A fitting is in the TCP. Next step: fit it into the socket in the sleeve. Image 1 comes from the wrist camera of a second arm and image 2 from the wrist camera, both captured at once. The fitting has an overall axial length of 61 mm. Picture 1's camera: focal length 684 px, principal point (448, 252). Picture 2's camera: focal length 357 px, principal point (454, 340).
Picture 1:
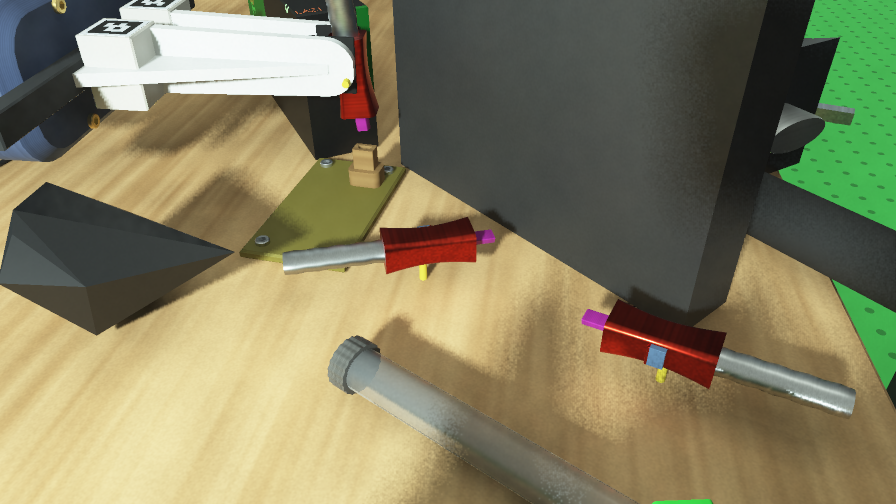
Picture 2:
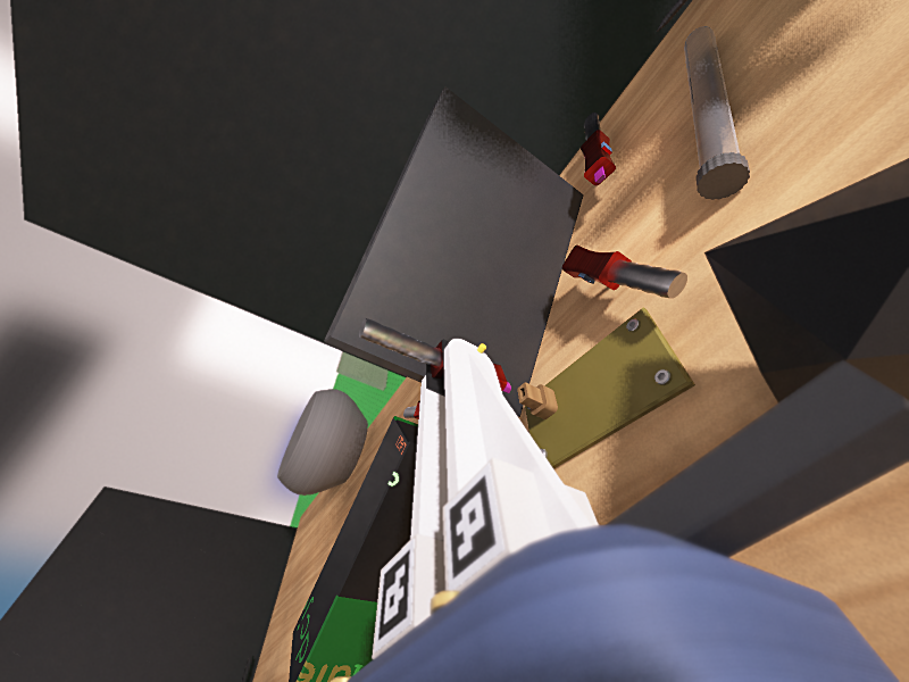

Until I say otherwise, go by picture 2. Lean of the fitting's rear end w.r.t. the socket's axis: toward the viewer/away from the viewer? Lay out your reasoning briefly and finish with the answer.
Tip at (508, 387)
50 mm back along its center line: (394, 340)
If it were straight, that would be at (393, 334)
The difference has a component of 2.7 px toward the viewer
At about 0.65 px/mm, that's 2.7 / 0.65 = 4.2 mm
Its rear end leans asin(4.2 / 50) = 5° that way, so its tip points away from the viewer
So: toward

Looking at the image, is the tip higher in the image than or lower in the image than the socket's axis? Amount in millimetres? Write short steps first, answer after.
Tip at (508, 387), socket at (522, 392)
Gap along the axis ≈ 6.6 mm
Pushed straight in, it lands at (521, 393)
Its miss has a component of 1.0 px toward the bottom of the picture
Scale that way ≈ 2.53 px/mm
Offset = 1.0 / 2.53 = 0.4 mm
So: 0.4 mm lower

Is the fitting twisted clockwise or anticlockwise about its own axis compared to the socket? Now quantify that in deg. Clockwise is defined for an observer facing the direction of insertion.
10° anticlockwise

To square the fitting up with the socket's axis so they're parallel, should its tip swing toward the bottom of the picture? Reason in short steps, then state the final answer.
Tip at (508, 387)
50 mm back along its center line: (394, 340)
If it were straight, that would be at (393, 334)
The difference has a component of 4.6 px toward the bottom of the picture
At about 3.01 px/mm, that's 4.6 / 3.01 = 1.5 mm
Its rear end leans asin(1.5 / 50) = 2° that way, so its tip points toward the top of the picture
So: yes

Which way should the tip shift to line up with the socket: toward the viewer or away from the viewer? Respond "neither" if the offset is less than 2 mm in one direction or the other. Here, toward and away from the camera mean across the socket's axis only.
neither
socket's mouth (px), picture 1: (364, 147)
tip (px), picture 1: (363, 129)
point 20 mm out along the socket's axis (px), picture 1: (359, 93)
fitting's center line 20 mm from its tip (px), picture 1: (353, 74)
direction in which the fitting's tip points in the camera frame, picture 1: [0.10, 0.80, 0.59]
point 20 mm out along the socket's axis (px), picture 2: (481, 373)
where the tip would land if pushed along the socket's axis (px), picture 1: (364, 146)

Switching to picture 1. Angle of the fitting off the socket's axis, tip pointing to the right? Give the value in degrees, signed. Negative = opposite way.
5

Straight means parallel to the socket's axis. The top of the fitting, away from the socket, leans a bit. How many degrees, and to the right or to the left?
5° to the left
